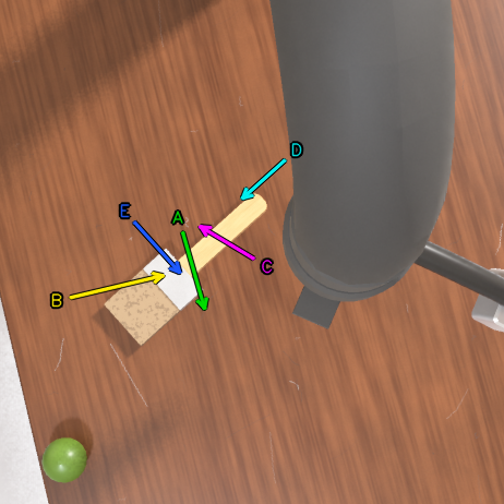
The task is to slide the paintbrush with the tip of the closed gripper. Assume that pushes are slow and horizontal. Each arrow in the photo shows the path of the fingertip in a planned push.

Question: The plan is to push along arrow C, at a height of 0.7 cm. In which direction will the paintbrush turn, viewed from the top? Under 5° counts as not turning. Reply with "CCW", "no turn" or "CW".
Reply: CCW
